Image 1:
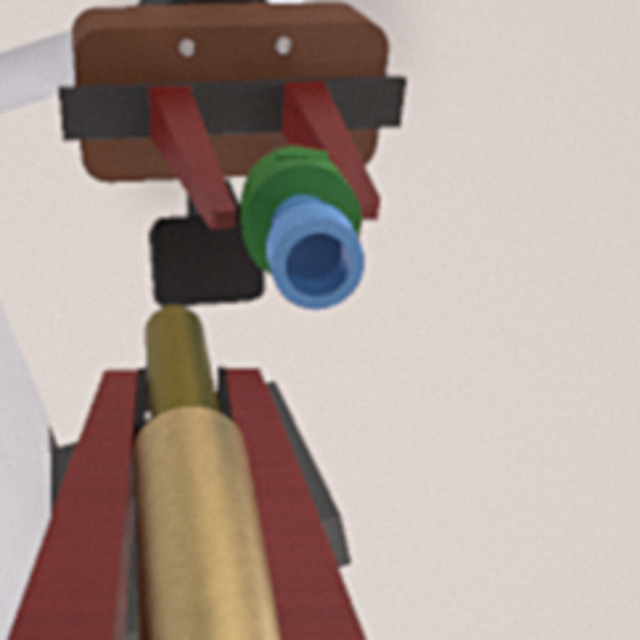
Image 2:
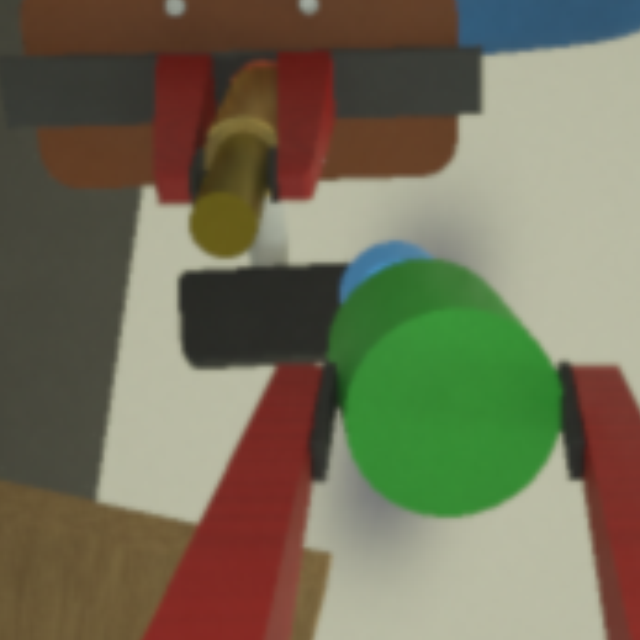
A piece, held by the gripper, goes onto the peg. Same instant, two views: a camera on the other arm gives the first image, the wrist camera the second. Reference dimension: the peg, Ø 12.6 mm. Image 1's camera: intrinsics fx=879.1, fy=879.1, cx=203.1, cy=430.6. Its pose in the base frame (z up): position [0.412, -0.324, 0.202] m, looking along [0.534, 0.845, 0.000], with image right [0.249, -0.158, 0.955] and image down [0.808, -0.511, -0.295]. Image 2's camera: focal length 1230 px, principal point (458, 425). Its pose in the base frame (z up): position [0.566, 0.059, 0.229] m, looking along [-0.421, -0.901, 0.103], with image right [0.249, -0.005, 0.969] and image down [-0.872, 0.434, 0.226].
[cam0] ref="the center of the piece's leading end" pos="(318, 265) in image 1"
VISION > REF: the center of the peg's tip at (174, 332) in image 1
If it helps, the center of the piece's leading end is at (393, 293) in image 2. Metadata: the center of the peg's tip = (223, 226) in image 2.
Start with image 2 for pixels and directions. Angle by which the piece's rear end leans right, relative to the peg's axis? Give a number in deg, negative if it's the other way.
4

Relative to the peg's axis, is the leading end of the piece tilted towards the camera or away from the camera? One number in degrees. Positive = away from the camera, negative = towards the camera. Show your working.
Leading end at (393, 293)
50 mm back along its center line: (433, 373)
If it were straight, that would be at (401, 413)
The difference has a component of 41.4 px towards the camera
At about 6.17 px/mm, that's 41.4 / 6.17 = 6.7 mm
Its rear end leans asin(6.7 / 50) = 8° that way, so its leading end points away from the camera
Final answer: 8

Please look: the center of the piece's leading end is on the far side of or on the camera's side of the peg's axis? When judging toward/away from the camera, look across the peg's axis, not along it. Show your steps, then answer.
Leading end at (393, 293), peg at (223, 226)
Gap along the axis ≈ 4.3 mm
Pushed straight on, it lands at (393, 285)
Its miss has a component of 36.1 px away from the camera
Scale that way ≈ 5.16 px/mm
Offset = 36.1 / 5.16 = 7.0 mm
Final answer: Far side
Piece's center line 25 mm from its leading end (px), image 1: (307, 237)
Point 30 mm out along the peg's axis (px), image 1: (167, 277)
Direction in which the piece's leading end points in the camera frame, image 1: [-0.02, 0.43, -0.90]
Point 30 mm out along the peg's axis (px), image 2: (204, 283)
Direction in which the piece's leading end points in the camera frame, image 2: [-0.17, -0.33, 0.93]
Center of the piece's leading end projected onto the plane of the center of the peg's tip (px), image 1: (322, 273)

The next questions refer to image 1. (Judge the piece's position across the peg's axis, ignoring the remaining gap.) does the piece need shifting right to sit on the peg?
no

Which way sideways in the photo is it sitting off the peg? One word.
right
